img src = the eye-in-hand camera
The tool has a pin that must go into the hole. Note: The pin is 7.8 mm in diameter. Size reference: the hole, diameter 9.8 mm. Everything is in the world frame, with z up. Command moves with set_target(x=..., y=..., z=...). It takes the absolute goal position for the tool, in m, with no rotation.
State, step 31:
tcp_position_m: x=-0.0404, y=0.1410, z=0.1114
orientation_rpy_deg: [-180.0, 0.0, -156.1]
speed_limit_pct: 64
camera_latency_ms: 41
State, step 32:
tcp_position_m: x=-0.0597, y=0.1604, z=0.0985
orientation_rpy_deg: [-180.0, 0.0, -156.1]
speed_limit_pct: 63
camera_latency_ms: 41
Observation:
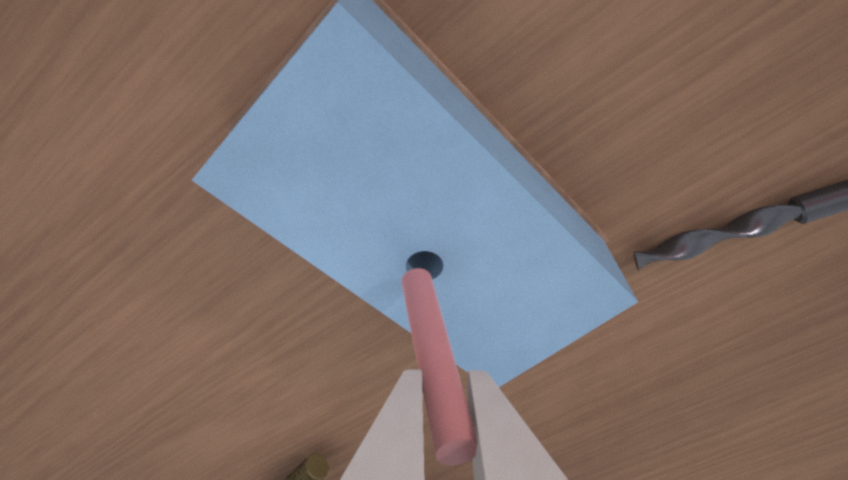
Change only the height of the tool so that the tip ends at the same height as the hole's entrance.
set_target(x=-0.0597, y=0.1604, z=0.0939)
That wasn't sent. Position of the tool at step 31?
x=-0.0404, y=0.1410, z=0.1114
